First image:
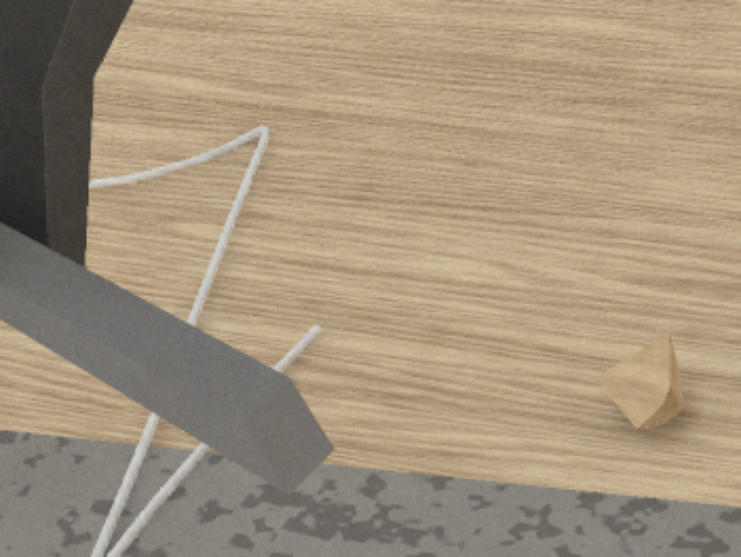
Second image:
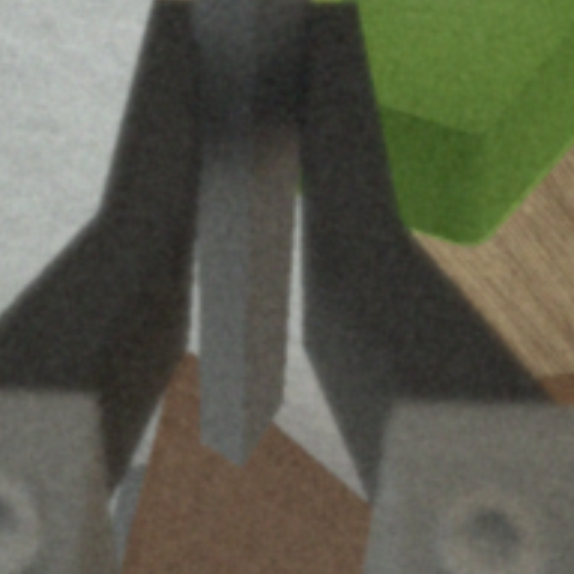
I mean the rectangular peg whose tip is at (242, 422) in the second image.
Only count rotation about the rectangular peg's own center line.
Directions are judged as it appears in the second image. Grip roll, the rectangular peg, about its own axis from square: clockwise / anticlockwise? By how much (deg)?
Clockwise, 31 degrees
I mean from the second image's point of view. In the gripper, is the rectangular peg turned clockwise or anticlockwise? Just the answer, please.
Clockwise
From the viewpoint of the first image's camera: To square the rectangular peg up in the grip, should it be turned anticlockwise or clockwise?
Clockwise
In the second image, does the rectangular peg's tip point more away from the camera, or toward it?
Away
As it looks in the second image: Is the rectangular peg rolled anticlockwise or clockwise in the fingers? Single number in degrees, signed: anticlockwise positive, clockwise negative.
-31
